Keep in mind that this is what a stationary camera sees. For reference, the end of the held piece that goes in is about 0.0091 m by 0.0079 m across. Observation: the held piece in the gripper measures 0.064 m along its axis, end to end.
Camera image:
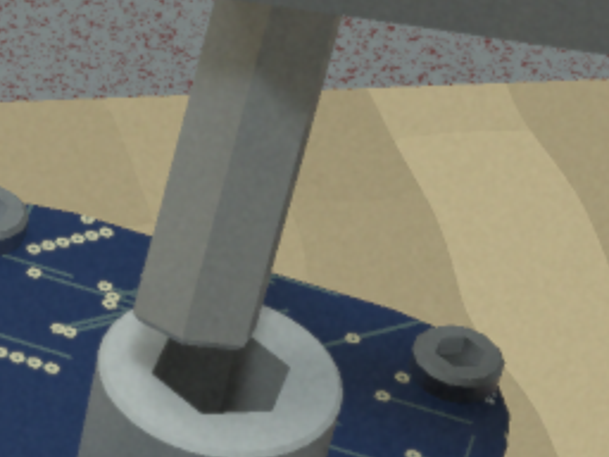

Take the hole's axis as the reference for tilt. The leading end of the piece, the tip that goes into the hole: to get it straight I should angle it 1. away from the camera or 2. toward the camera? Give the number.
1
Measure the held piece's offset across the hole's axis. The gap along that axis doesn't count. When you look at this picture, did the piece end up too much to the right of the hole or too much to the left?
left
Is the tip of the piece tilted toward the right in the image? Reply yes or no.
no
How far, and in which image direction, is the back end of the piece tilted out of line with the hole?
2° to the right
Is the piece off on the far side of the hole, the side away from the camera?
No
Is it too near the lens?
Yes
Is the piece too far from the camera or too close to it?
Too close to the camera, by 1.2 mm.
